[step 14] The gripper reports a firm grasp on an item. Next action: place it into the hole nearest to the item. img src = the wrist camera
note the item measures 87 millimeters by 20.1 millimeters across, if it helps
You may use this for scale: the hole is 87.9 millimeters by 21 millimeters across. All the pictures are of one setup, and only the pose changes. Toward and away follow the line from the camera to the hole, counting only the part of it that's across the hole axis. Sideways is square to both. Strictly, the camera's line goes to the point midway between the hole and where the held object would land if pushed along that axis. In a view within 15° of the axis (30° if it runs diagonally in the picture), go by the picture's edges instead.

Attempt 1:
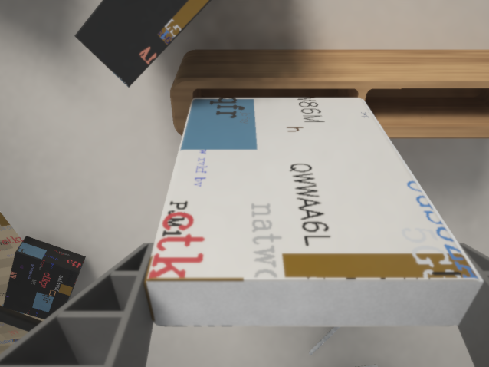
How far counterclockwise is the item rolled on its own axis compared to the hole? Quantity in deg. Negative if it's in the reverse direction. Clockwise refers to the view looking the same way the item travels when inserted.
0
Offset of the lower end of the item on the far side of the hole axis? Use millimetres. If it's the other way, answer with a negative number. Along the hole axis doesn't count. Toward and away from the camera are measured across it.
0.0
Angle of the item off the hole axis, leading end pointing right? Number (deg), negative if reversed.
0
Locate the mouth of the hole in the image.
(274, 108)
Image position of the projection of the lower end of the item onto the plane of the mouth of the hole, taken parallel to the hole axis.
(274, 108)
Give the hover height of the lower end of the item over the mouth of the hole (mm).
11.1

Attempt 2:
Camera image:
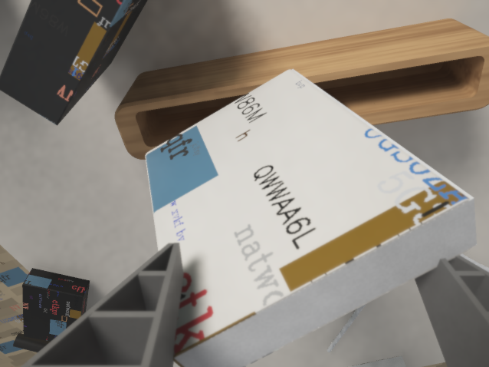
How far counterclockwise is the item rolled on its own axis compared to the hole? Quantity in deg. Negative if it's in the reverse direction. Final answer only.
16
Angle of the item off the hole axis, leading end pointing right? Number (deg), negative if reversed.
-14
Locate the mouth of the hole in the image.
(217, 118)
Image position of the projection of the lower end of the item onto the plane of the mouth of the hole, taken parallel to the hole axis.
(225, 118)
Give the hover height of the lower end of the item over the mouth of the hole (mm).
11.5

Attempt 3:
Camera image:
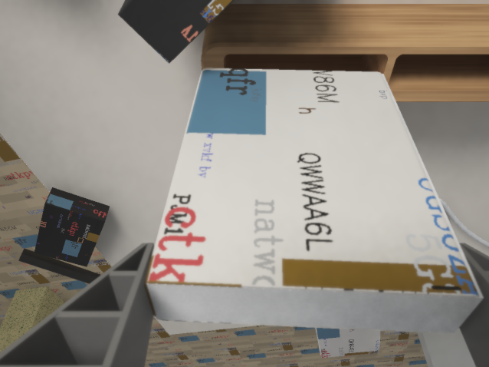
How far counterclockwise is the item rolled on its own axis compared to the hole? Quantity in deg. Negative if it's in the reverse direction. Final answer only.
0
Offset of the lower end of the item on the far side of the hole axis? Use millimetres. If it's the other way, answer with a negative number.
-8.0
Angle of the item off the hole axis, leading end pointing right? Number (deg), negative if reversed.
2
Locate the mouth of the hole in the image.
(303, 73)
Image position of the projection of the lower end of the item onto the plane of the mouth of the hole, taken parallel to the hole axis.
(285, 63)
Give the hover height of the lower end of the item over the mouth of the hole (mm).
26.6

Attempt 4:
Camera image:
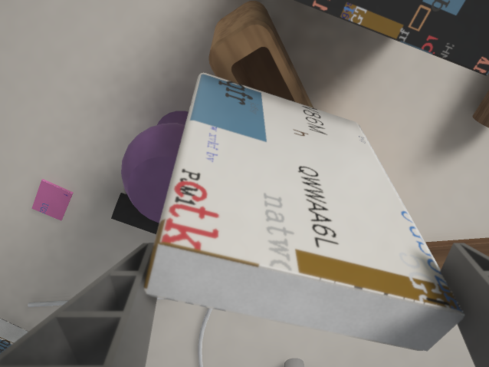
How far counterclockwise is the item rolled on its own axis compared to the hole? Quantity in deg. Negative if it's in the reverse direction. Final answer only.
42
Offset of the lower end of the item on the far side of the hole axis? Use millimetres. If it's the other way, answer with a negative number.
-11.5
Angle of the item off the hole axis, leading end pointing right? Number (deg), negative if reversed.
0
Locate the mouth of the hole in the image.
(286, 128)
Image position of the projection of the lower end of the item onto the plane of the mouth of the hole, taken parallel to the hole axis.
(275, 110)
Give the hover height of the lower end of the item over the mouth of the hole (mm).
7.3

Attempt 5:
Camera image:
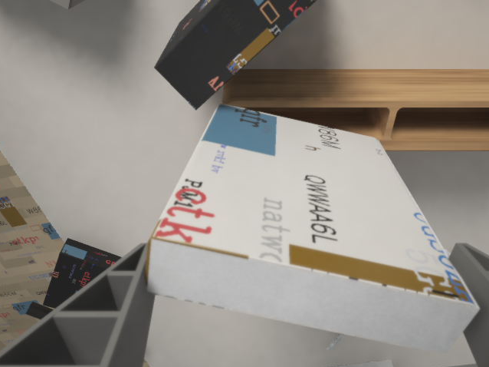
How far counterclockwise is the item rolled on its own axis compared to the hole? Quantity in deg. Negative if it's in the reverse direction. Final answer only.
-11
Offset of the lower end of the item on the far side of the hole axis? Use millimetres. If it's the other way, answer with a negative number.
-10.2
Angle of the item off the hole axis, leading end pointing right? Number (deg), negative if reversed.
3
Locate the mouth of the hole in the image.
(313, 124)
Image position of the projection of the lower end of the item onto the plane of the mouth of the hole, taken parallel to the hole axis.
(288, 116)
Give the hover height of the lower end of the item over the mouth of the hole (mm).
29.2

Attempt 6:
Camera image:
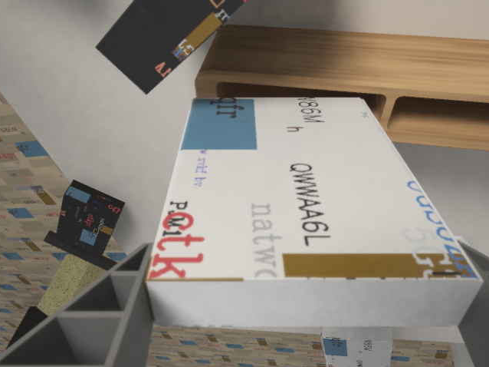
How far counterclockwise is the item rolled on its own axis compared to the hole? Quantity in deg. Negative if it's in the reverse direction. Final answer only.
0
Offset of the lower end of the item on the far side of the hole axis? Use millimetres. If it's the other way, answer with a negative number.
1.1
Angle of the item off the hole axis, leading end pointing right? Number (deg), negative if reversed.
-9
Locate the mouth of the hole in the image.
(297, 105)
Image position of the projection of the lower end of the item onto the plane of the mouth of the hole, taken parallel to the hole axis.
(278, 104)
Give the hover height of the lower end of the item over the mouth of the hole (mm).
10.6

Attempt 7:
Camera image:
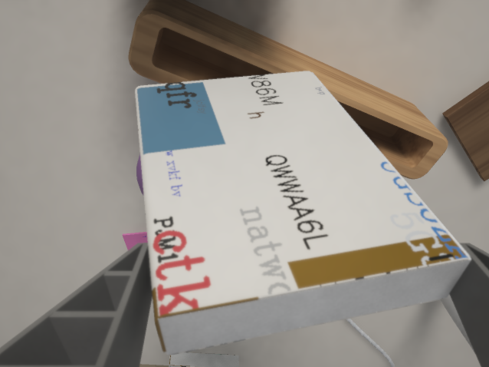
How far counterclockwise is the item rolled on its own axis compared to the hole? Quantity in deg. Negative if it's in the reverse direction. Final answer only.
23
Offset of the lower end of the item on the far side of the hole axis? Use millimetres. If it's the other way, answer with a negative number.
-1.0
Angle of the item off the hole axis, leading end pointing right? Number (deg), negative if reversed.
-11
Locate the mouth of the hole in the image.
(232, 77)
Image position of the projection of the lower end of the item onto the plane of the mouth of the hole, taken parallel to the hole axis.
(226, 75)
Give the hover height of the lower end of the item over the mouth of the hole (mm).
31.4

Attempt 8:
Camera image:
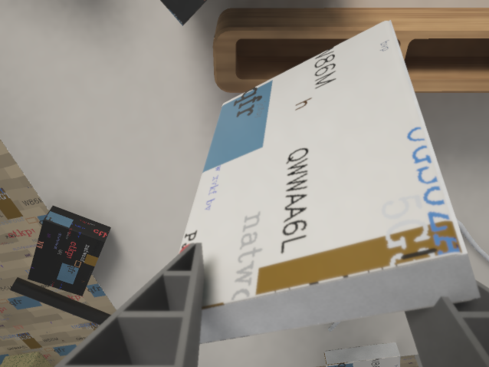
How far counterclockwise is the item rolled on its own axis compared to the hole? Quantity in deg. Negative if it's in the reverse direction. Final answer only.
31
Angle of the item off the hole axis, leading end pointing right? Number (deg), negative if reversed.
11
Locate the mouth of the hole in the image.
(316, 59)
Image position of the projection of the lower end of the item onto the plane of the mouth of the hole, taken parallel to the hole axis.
(297, 64)
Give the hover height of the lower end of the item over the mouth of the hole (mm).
31.4
